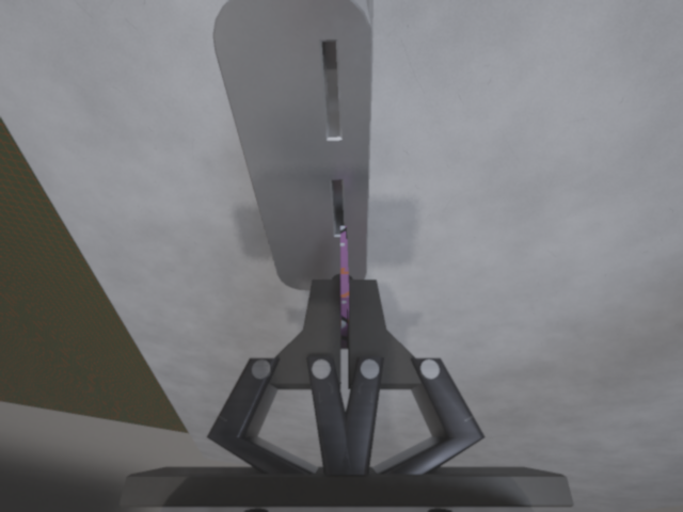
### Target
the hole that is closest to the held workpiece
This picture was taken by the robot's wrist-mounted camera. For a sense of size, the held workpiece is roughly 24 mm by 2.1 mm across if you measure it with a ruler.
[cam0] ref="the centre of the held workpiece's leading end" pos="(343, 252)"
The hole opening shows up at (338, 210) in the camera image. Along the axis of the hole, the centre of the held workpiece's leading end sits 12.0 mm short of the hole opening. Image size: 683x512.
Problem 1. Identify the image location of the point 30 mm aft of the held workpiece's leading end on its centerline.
(344, 319)

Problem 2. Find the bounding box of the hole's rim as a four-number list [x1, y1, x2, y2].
[331, 180, 344, 235]

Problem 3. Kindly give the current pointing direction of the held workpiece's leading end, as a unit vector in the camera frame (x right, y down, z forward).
[0.00, -0.65, 0.76]

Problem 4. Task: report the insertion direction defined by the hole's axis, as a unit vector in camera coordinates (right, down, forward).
[0.01, -0.73, 0.68]

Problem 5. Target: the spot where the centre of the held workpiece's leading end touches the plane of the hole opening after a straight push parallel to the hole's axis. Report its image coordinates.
(343, 229)

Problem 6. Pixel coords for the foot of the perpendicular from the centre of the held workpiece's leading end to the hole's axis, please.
(337, 233)

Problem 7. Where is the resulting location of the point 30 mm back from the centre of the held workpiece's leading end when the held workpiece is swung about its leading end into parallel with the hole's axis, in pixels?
(342, 326)

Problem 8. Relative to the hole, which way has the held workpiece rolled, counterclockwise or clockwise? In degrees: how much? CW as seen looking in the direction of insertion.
clockwise, 3°

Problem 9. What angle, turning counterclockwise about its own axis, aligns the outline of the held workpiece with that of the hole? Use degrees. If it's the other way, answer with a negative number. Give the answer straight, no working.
3

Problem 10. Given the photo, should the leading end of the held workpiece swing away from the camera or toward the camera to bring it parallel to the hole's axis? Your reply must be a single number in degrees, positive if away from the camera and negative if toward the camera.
-7

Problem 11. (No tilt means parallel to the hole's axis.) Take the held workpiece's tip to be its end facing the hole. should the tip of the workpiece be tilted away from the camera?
no

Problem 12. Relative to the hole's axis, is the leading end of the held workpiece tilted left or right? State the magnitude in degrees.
left, 1°

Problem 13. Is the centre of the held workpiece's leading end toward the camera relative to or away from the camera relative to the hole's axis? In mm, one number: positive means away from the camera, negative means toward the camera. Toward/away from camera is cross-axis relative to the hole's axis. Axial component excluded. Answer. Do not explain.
9.6

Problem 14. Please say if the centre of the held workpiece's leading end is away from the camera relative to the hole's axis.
yes
